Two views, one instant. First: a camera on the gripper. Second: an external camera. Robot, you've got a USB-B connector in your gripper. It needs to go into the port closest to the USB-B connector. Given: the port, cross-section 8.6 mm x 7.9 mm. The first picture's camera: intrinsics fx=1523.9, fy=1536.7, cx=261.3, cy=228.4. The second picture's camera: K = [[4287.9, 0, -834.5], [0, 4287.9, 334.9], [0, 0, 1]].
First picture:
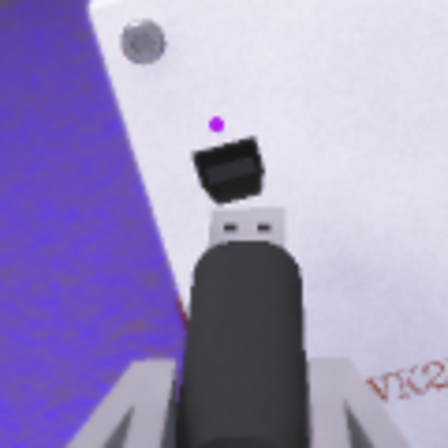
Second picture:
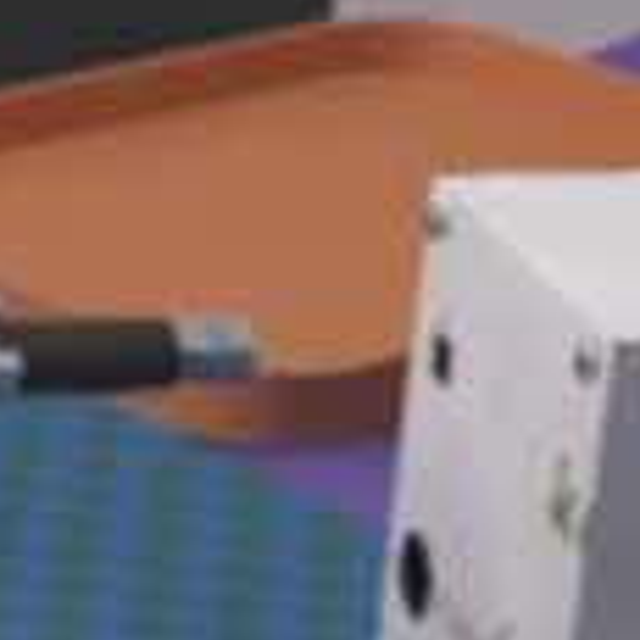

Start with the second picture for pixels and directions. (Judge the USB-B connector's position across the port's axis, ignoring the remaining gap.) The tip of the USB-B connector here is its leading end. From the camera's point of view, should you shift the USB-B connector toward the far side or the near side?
The far side

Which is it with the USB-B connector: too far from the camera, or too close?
Too close to the camera, 4 mm.

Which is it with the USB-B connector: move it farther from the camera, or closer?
Move it farther from the camera, 4 mm.

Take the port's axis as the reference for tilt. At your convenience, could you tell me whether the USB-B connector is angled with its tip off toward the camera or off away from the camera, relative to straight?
Toward

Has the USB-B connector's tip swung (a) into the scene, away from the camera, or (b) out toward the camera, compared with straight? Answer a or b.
b

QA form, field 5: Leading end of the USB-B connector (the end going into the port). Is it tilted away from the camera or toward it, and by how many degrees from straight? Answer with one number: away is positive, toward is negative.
-2°

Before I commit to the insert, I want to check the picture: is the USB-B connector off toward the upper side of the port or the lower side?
It's off toward the upper side in the picture.

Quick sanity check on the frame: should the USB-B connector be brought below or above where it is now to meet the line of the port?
Below

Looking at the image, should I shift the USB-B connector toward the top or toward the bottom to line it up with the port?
Shift it toward the bottom of the image.
